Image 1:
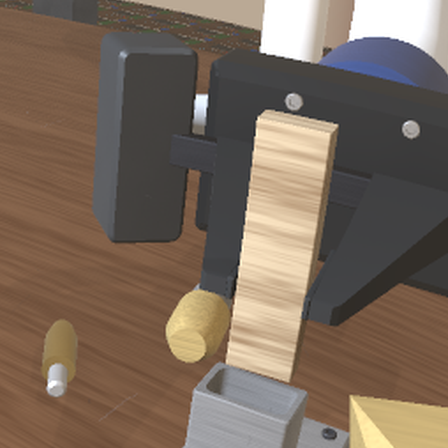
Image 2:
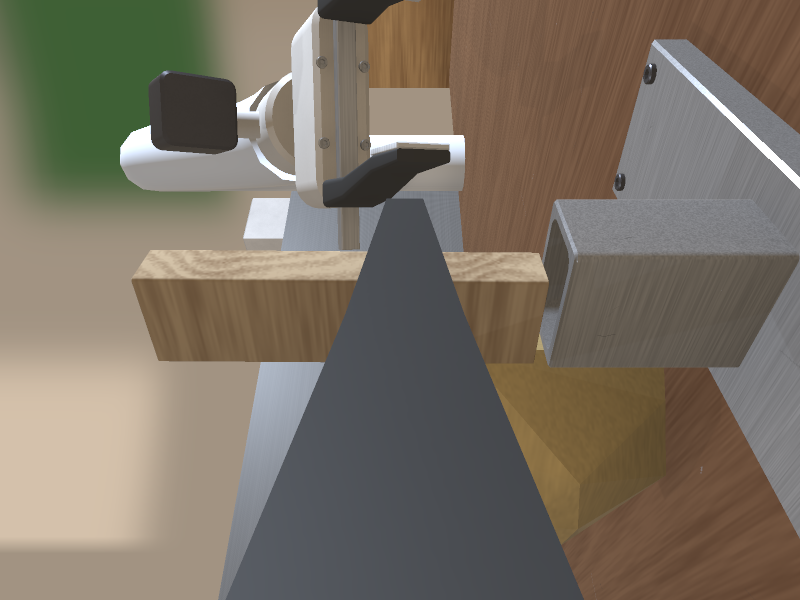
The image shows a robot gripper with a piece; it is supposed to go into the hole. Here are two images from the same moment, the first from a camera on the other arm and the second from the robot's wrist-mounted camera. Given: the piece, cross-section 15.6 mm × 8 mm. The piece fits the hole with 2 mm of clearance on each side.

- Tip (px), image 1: [262, 365]
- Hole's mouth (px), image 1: [252, 390]
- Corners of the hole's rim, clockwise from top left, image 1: [222, 366], [300, 392], [283, 417], [202, 388]
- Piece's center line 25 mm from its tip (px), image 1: [278, 265]
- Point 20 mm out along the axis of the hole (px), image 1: [266, 312]
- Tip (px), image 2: [536, 309]
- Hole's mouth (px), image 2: [551, 285]
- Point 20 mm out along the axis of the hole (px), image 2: [426, 285]
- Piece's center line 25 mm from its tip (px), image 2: [371, 308]
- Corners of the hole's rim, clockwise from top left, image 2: [554, 212], [570, 258], [548, 354], [535, 306]
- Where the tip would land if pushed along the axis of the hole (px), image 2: [559, 309]
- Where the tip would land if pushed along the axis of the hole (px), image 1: [259, 378]
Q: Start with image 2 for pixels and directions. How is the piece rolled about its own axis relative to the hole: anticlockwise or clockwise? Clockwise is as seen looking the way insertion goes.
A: Anticlockwise
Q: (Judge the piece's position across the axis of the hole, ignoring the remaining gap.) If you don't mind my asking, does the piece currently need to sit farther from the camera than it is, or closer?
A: farther
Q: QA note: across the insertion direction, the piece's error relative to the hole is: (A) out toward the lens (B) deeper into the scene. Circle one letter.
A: A
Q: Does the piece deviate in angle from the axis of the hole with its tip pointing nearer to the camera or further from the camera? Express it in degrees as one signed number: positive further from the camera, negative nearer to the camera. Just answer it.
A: 0
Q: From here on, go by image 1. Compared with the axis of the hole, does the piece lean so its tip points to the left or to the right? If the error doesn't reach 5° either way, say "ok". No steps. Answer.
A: ok
